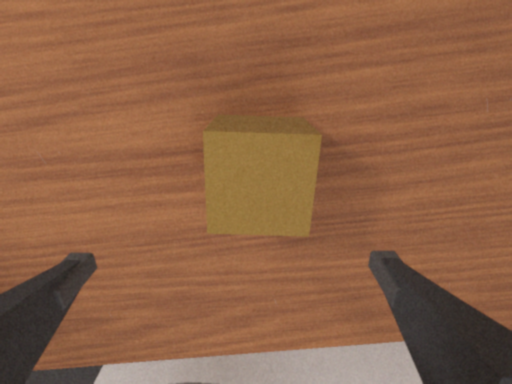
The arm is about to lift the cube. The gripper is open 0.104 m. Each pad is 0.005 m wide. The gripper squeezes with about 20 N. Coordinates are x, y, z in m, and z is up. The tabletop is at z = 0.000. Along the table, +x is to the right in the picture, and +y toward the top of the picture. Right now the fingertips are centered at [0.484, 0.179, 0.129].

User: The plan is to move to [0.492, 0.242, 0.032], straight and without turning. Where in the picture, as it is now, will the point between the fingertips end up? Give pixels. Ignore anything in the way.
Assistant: [254, 77]

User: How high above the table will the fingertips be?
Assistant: 0.032 m

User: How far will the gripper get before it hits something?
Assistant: All the way

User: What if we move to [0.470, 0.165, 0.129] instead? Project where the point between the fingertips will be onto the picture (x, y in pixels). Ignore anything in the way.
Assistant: [199, 288]

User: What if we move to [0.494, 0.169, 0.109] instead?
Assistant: [258, 250]

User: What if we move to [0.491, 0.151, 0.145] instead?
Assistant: [250, 349]

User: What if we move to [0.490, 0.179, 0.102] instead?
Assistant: [248, 224]

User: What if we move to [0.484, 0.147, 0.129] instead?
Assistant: [234, 320]

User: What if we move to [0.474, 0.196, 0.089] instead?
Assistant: [216, 180]

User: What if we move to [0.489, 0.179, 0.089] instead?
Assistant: [248, 211]

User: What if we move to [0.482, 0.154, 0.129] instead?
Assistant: [229, 308]
